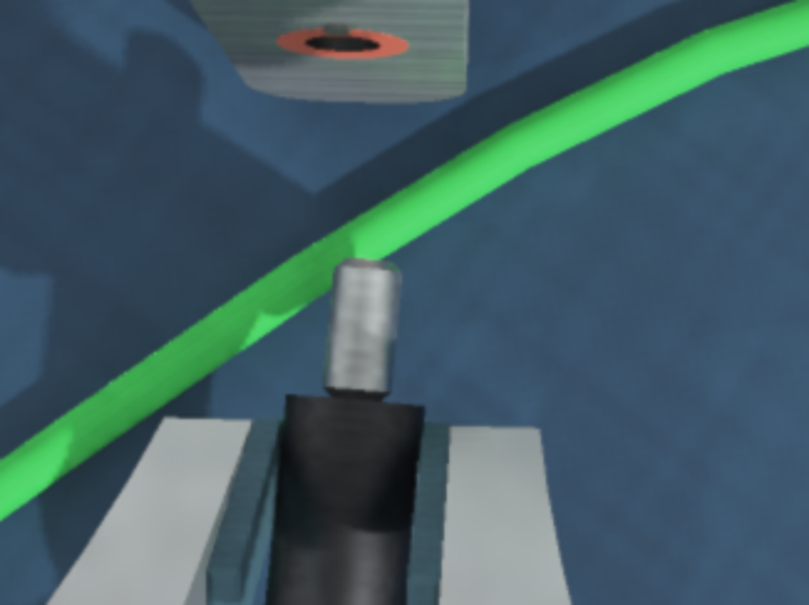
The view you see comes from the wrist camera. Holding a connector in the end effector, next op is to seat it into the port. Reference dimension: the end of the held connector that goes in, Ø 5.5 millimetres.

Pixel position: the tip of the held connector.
(368, 261)

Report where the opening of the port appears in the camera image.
(342, 43)

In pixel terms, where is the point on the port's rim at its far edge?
(342, 51)

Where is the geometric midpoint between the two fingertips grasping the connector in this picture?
(352, 452)

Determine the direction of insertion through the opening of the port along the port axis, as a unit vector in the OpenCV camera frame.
[0.03, -0.98, 0.19]

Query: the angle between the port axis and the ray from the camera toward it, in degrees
77.4

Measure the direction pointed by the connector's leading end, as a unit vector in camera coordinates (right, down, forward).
[0.08, -0.98, 0.19]

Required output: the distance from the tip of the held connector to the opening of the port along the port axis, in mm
16.1

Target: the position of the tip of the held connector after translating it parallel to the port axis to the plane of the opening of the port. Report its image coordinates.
(376, 63)

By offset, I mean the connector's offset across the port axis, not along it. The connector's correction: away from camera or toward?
Toward the camera.

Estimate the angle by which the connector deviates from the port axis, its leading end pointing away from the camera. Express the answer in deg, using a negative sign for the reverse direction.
0.0

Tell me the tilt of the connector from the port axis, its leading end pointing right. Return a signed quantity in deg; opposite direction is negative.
3.2

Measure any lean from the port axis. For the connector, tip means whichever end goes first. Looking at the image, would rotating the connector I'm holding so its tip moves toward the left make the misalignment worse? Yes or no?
No
